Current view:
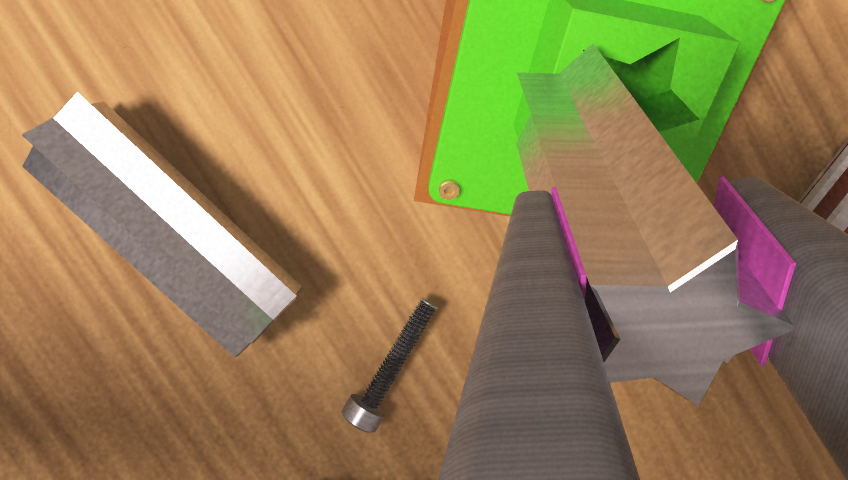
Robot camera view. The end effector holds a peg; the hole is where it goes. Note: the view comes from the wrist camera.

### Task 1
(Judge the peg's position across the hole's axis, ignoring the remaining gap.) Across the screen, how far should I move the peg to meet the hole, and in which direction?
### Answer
14.3 mm to the right
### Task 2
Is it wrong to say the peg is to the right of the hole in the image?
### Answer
Yes
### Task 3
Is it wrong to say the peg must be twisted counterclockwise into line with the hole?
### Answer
Yes
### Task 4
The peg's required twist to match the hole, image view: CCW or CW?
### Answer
CW
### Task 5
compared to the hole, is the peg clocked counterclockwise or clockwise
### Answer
counterclockwise
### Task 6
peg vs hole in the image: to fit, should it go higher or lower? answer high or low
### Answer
low
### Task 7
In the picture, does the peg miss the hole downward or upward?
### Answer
It misses upward in the picture.
